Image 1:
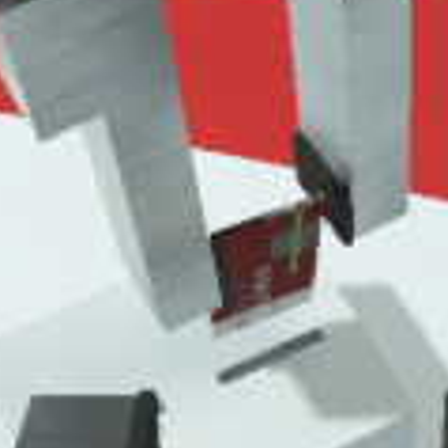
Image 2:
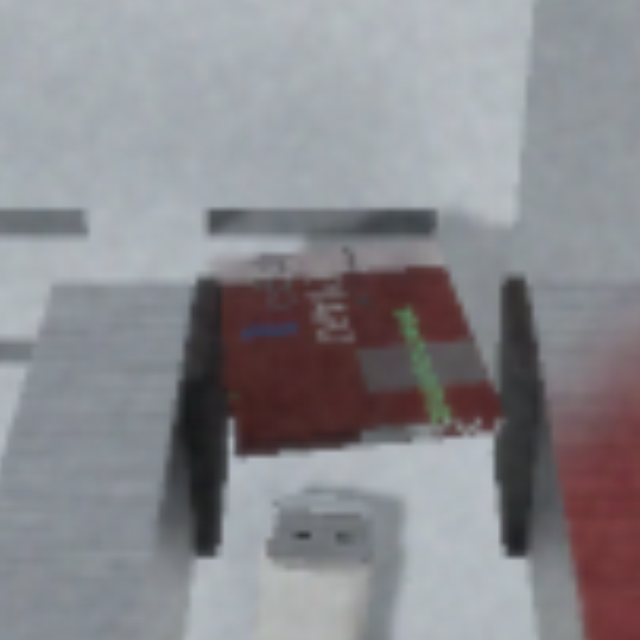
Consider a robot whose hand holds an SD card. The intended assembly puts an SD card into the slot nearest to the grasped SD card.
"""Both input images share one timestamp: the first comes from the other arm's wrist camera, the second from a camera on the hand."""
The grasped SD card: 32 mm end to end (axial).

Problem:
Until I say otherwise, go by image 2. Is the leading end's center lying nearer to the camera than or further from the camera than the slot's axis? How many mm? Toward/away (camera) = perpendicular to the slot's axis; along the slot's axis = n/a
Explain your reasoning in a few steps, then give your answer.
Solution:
Image 2: leading end at (321, 257), slot at (321, 224)
Image 1: leading end at (260, 317), slot at (270, 356)
Let g be the gap along the axis, d the offset away from image 2's camera, and s the offset to the right in image 2
s ≈ -0.2 mm
In image 2 it looks 3.4 mm out along the axis: 0.49 g + 0.87 d = 3.4
In image 1 it looks 8.4 mm out along the axis: 0.54 g - 0.76 d + 0.37 s = 8.4
Solving: g = 11.8 mm, d = -2.8 mm
Answer: 2.8 mm nearer

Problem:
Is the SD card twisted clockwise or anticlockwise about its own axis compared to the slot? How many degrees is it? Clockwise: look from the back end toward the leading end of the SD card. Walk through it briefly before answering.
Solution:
Across its leading end, its midline runs from (205, 266) to (434, 248)
Matched to the slot, that would run from (205, 264) to (434, 250)
So it's rolled about 1° anticlockwise
Answer: 1° anticlockwise

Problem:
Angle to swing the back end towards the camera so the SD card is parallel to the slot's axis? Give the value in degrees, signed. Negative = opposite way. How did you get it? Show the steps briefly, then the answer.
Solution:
Leading end at (321, 257)
30 mm back along its center line: (368, 424)
If it were straight, that would be at (329, 428)
The difference has a component of 1.2 px nearer to the camera
At about 9.03 px/mm, that's 1.2 / 9.03 = 0.1 mm
Its back end leans asin(0.1 / 30) = 0° that way
Answer: 0

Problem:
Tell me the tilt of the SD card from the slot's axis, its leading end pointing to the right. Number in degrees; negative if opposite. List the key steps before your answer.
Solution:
Leading end at (321, 257)
30 mm back along its center line: (368, 424)
If it were straight, that would be at (329, 428)
The difference has a component of 38.9 px to the right
At about 11.22 px/mm, that's 38.9 / 11.22 = 3.5 mm
Its back end leans asin(3.5 / 30) = 7° that way, so its leading end points to the left
Answer: -7

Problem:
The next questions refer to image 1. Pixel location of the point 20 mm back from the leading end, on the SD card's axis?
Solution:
(265, 255)

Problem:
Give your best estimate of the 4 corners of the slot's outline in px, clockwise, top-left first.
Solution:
(215, 373), (317, 326), (325, 338), (222, 386)

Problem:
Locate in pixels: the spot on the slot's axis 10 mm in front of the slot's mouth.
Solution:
(268, 330)

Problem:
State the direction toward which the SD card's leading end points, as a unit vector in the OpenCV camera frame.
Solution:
[-0.07, 0.52, 0.85]

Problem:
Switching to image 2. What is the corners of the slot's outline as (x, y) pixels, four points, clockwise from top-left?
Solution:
(205, 210), (436, 209), (434, 238), (206, 238)

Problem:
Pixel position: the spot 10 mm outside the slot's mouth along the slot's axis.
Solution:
(323, 270)

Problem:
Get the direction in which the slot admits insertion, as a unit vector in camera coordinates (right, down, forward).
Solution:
[-0.04, -0.56, 0.82]

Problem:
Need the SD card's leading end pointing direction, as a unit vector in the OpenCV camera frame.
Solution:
[-0.16, -0.55, 0.82]

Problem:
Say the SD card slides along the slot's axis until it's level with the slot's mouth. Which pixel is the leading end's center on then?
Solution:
(318, 202)

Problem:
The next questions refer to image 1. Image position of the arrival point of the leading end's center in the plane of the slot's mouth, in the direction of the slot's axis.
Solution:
(263, 347)
